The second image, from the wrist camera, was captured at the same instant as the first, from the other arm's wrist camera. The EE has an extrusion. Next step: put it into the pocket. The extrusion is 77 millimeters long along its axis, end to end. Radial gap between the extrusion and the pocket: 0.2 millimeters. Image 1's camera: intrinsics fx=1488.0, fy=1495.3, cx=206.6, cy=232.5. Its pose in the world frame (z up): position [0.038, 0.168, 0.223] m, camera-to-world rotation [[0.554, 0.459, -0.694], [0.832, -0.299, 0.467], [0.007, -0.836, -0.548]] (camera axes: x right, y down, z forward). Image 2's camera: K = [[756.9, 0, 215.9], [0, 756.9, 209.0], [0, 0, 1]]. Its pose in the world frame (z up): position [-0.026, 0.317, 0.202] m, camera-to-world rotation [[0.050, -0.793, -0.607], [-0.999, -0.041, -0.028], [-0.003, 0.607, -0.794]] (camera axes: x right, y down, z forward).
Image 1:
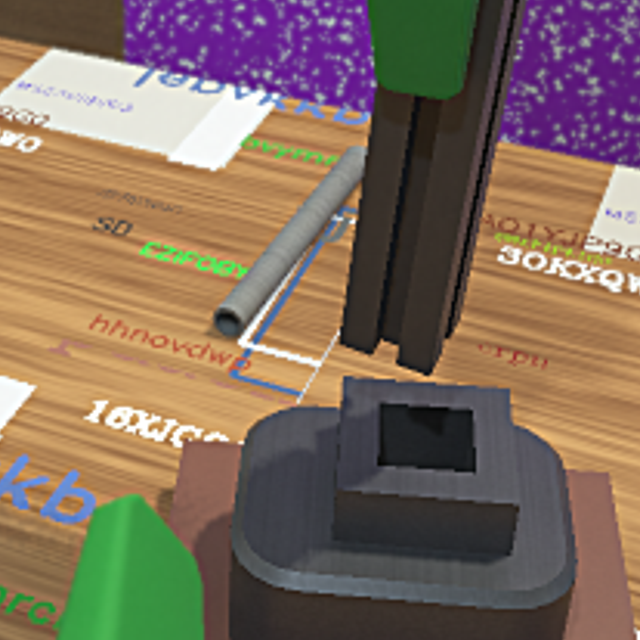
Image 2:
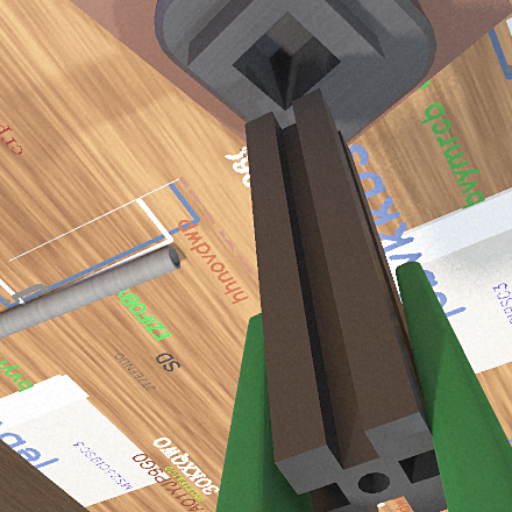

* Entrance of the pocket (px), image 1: (426, 436)
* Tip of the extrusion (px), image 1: (400, 332)
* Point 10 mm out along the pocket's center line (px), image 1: (432, 388)
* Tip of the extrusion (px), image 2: (298, 138)
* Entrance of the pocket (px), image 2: (286, 63)
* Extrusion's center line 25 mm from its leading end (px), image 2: (314, 210)
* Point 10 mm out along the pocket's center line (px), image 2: (290, 87)
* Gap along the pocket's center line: 17.6 mm
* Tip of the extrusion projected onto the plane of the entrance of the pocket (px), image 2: (291, 93)
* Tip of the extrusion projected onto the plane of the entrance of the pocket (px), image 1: (391, 418)

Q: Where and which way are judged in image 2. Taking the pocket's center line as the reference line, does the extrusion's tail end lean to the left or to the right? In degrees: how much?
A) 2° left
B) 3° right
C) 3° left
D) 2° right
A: D

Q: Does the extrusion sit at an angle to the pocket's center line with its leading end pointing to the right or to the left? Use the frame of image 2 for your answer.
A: Left

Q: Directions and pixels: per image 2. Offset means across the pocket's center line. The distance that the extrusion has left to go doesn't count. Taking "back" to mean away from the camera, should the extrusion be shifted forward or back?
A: forward

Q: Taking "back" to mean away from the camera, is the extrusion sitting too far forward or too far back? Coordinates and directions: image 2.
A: too far back

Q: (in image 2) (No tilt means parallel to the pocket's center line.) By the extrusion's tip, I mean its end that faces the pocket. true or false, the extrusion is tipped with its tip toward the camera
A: false

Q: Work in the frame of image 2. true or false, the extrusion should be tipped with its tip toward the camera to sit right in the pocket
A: true

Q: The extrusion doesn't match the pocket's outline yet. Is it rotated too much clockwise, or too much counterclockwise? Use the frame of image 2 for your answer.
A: It's rotated too much clockwise.

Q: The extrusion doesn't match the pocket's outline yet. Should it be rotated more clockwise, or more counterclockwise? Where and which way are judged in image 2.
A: It should be rotated more counterclockwise.

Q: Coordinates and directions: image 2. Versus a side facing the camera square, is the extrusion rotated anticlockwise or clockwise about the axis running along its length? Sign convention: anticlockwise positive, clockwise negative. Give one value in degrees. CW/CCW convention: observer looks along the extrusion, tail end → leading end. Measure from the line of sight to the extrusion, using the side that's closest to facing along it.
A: 14

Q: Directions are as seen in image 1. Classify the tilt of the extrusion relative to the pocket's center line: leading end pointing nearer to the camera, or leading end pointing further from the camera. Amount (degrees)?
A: 4° further

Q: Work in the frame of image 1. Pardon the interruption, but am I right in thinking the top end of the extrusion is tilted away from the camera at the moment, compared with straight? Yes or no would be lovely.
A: No
